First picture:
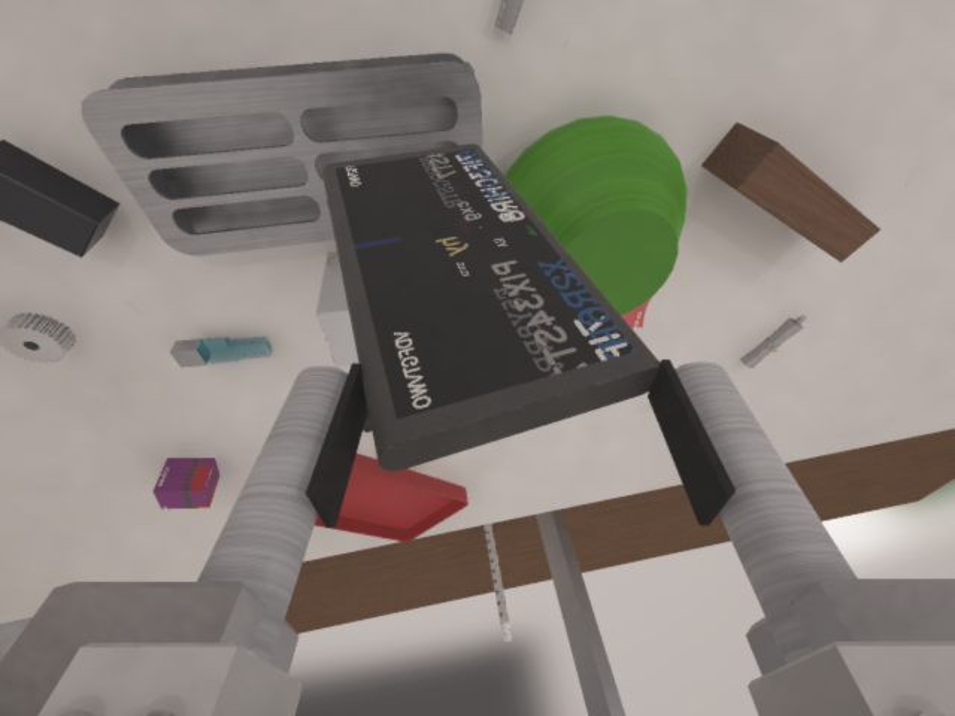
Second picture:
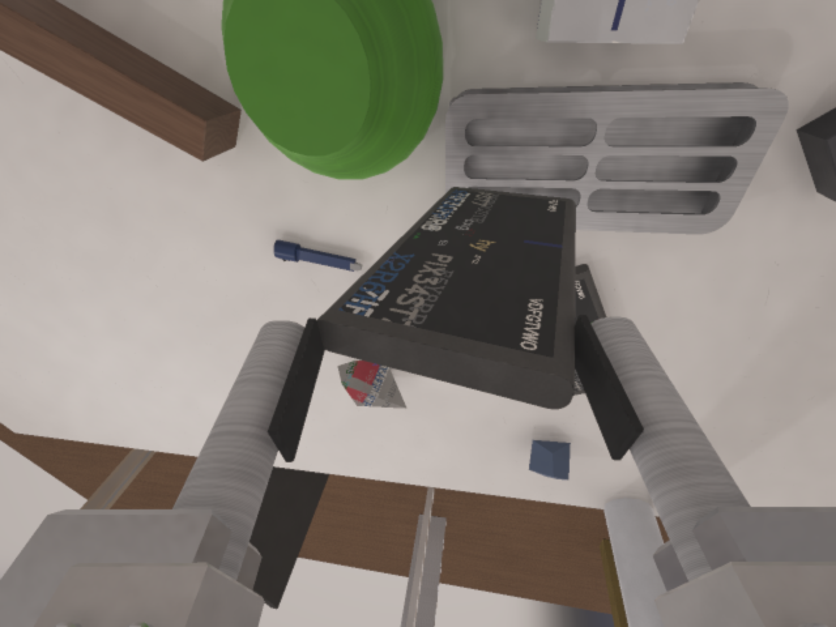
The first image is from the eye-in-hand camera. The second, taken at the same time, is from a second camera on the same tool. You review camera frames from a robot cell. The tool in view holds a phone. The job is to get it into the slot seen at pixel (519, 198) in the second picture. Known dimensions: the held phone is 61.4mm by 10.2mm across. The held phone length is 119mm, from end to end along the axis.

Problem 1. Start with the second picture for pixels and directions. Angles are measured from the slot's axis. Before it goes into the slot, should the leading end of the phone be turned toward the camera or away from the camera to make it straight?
toward

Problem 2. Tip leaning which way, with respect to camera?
Away from the camera.

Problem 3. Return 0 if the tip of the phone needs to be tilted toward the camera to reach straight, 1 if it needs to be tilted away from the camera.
0

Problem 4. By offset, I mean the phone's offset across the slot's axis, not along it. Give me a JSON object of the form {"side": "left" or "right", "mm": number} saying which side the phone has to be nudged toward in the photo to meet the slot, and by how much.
{"side": "right", "mm": 6.0}

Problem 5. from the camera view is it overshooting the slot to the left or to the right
to the left

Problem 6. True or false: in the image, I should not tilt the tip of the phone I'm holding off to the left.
False

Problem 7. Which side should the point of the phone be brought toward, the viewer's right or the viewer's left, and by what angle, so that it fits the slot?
The viewer's left, 9°

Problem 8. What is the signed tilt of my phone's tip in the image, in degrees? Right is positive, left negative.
9°

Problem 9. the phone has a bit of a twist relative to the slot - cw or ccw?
cw

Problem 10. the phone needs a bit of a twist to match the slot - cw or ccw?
ccw

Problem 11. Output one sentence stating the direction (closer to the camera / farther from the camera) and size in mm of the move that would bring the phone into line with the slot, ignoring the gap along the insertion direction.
Move it 10.2 mm farther from the camera.

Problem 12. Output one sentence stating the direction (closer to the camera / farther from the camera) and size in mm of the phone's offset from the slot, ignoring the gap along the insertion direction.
The phone is 10.2 mm closer to the camera.

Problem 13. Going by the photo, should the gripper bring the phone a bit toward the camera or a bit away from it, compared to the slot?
A bit away from the camera, 10.2 mm.
